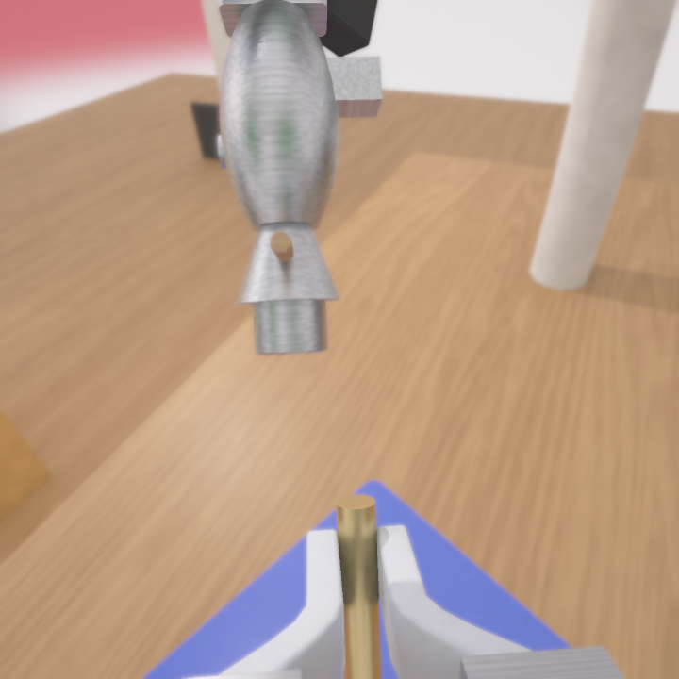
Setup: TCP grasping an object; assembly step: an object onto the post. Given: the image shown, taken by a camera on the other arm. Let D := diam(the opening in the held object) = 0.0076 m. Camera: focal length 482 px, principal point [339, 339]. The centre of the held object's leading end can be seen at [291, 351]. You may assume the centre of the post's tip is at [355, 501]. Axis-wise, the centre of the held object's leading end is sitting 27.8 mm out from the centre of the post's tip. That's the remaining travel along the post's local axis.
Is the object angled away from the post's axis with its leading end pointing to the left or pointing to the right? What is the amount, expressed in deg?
0°

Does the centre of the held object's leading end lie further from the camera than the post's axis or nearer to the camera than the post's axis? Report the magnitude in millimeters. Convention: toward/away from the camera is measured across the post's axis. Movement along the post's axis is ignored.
6.9 mm nearer
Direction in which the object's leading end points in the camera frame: [0.05, 1.00, 0.04]
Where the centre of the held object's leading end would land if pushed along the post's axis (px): [299, 520]
